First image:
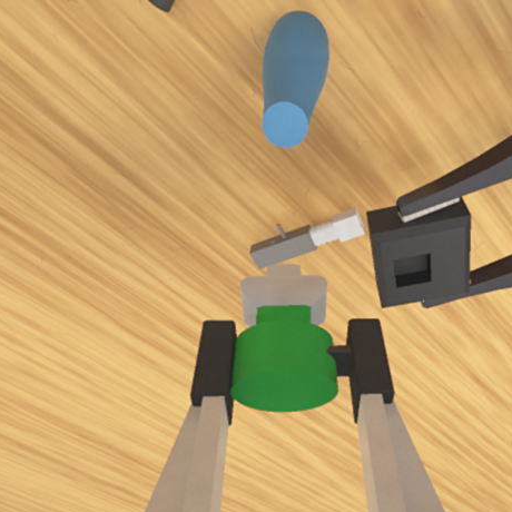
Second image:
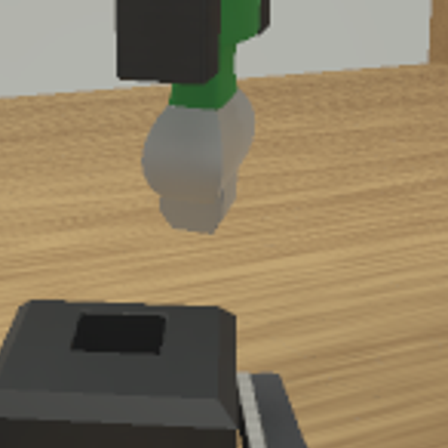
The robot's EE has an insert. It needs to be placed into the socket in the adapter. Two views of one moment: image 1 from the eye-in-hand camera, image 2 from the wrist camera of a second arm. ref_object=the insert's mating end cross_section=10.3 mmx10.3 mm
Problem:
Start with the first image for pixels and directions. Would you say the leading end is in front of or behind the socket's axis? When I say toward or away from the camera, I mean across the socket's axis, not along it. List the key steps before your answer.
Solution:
The first image: leading end at (283, 273), socket at (412, 271)
The second image: leading end at (197, 224), socket at (119, 331)
Let g be the gap along the axis, d the offset away from the first image's camera, and s the offset to the right in the first image
s ≈ -40.6 mm
In the first image it looks -12.1 mm out along the axis: 0.63 g + 0.76 d + 0.15 s = -12.1
In the second image it looks 17.4 mm out along the axis: 0.9 g + 0.05 d - 0.43 s = 17.4
Solving: g = 0.4 mm, d = -8.2 mm
Answer: in front

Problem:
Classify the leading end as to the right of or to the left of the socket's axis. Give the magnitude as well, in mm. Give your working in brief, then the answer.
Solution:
Leading end at (283, 273), socket at (412, 271)
Gap along the axis ≈ 0.3 mm
Pushed straight in, it lands at (283, 272)
Its miss has a component of 127.7 px to the left
Scale that way ≈ 3.15 px/mm
Offset = 127.7 / 3.15 = 40.5 mm
Answer: 40.5 mm left

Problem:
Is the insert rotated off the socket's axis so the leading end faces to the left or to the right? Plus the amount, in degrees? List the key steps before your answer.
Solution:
Leading end at (283, 273)
50 mm back along its center line: (284, 391)
If it were straight, that would be at (283, 395)
The difference has a component of 2.8 px to the right
At about 4.03 px/mm, that's 2.8 / 4.03 = 0.7 mm
Its tail end leans asin(0.7 / 50) = 1° that way, so its leading end points to the left
Answer: 1° left

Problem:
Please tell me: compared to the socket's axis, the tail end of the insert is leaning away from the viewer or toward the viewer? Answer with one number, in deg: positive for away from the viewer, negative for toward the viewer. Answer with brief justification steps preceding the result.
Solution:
If it were straight, the insert would be seen about 37° from end-on
It's seen about 35° from end-on
Its tail end leans 37 - 35 = 2° toward the viewer, so its leading end points away from the viewer
Answer: -2

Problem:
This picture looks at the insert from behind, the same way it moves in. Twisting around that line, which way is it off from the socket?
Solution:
Clockwise.

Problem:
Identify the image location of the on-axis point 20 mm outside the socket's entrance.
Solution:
(425, 312)

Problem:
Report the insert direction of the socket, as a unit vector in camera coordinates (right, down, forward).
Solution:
[-0.02, -0.69, 0.72]

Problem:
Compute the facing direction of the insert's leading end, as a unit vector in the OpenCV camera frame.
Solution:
[-0.03, -0.67, 0.74]

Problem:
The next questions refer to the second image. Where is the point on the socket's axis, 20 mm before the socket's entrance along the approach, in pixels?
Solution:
(119, 185)

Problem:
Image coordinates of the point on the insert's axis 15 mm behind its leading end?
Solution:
(201, 137)

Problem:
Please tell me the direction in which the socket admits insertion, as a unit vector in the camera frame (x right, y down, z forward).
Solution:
[0.00, 0.96, 0.27]

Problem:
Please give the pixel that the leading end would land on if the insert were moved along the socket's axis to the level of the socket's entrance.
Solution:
(197, 226)
